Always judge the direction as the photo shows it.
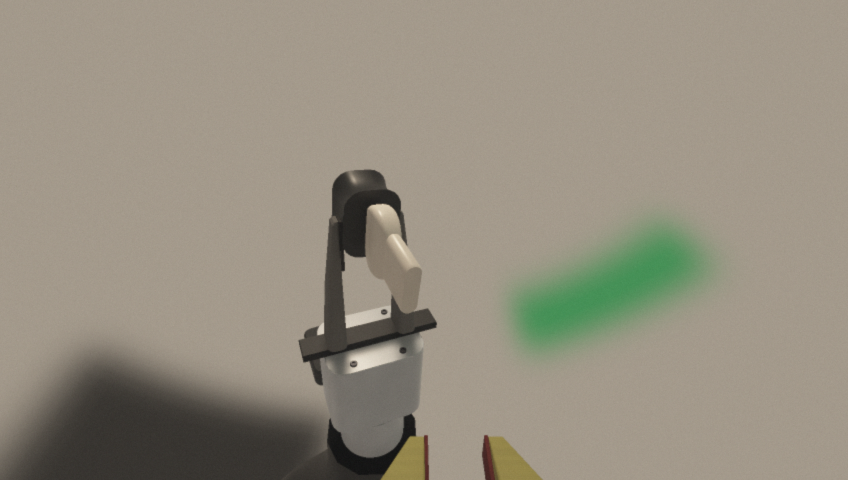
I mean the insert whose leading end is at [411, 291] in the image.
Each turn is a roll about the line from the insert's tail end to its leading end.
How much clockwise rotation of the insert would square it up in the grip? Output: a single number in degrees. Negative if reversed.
-4
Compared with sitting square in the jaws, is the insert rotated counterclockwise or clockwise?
clockwise
